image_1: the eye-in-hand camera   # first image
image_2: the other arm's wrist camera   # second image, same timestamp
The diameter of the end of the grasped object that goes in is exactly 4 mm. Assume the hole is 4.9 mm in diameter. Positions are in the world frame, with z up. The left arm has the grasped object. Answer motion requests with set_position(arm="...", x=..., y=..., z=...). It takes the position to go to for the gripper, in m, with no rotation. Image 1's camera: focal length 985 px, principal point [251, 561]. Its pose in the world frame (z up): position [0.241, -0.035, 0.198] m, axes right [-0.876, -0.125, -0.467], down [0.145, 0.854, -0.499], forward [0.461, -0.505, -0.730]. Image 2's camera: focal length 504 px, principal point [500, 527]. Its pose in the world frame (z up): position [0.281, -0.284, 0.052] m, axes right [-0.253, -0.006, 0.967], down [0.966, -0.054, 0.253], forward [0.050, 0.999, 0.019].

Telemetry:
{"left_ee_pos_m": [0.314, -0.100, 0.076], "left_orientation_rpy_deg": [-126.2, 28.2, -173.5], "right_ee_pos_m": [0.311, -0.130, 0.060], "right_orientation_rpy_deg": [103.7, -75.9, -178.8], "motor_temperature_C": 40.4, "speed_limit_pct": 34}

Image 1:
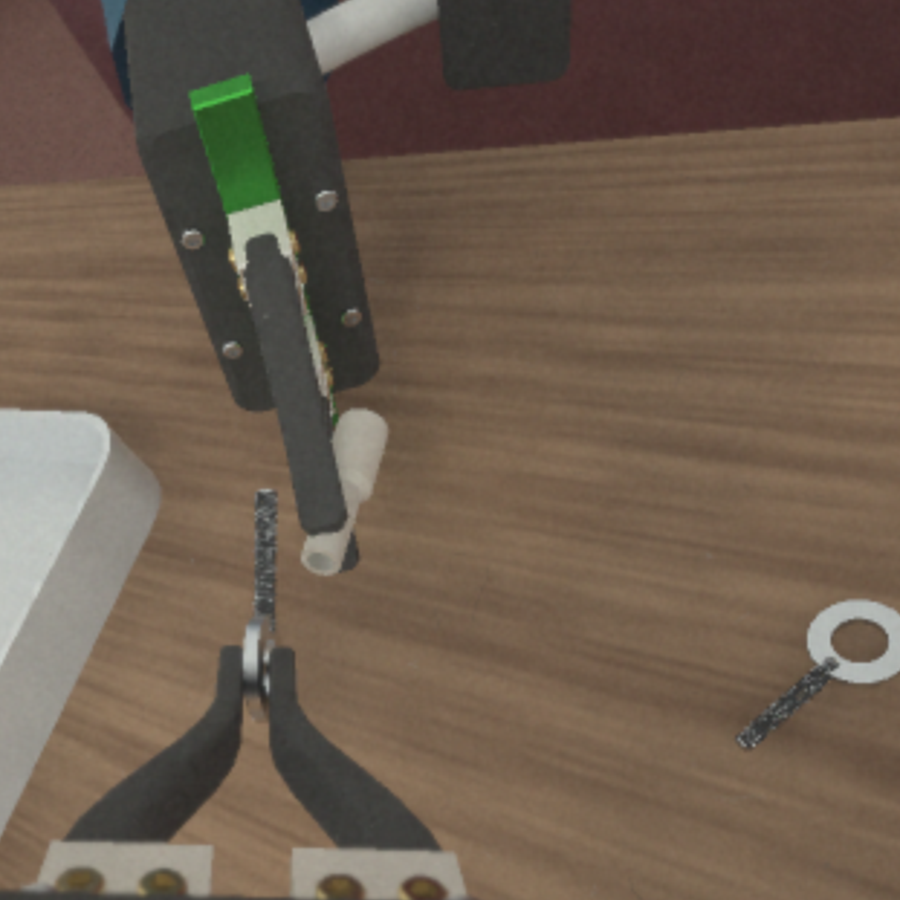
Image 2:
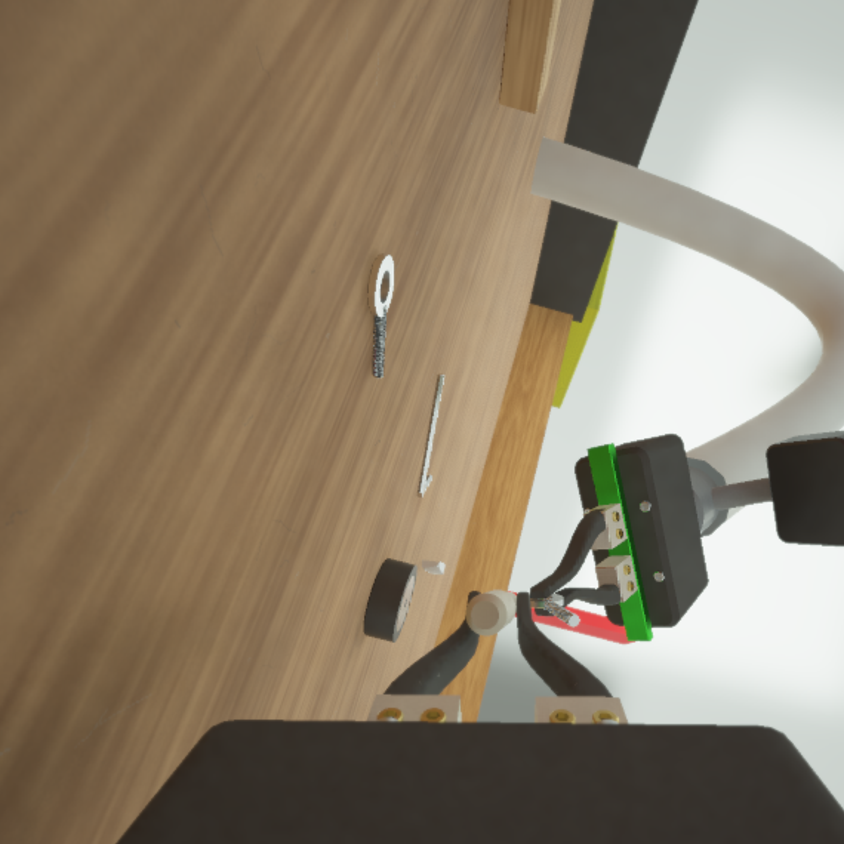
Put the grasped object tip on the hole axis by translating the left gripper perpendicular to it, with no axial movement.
set_position(arm="left", x=0.314, y=-0.096, z=0.055)
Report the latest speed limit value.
34%
